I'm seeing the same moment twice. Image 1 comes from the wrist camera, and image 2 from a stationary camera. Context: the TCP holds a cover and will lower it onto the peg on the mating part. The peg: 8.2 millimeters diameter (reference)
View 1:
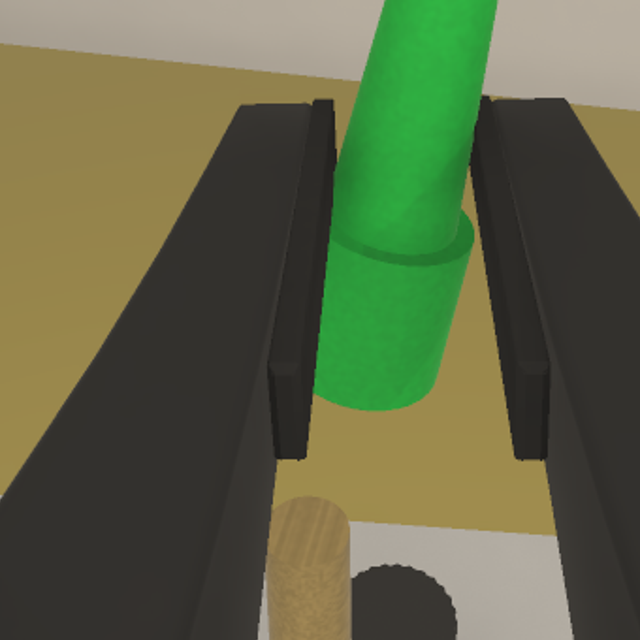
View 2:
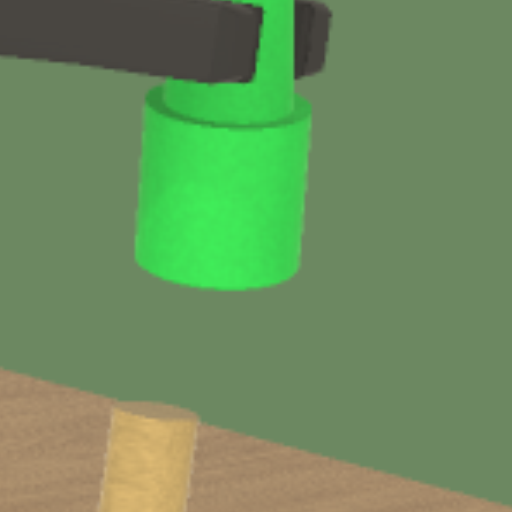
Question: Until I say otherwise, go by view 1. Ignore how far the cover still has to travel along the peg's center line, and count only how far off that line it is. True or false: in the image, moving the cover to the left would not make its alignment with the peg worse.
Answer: True
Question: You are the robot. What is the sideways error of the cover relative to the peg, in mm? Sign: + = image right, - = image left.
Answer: +5 mm
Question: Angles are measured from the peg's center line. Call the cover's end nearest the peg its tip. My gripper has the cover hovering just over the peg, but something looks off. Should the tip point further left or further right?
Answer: Further right.
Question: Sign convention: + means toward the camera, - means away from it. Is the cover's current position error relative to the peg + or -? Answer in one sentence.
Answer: The error is -.
